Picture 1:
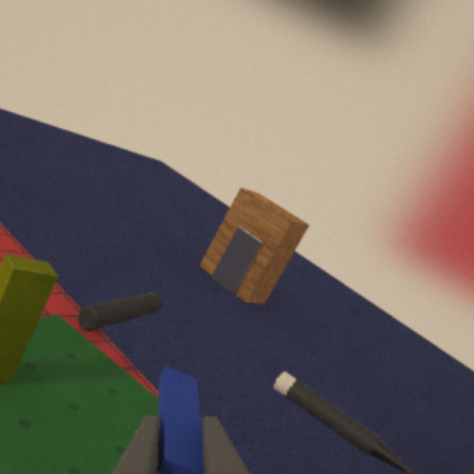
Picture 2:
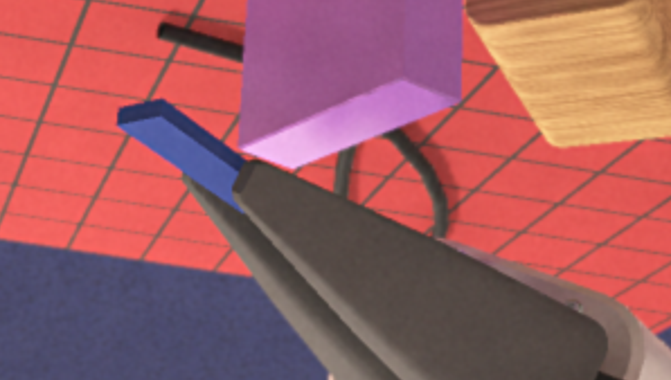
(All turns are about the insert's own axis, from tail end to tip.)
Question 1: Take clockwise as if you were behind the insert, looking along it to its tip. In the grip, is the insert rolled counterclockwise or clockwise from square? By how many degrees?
clockwise, 26.0°
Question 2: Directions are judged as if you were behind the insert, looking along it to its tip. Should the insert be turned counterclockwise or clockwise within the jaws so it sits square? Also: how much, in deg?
counterclockwise, 26.0°
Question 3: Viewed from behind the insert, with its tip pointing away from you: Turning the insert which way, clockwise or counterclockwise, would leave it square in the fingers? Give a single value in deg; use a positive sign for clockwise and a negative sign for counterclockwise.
-26.0
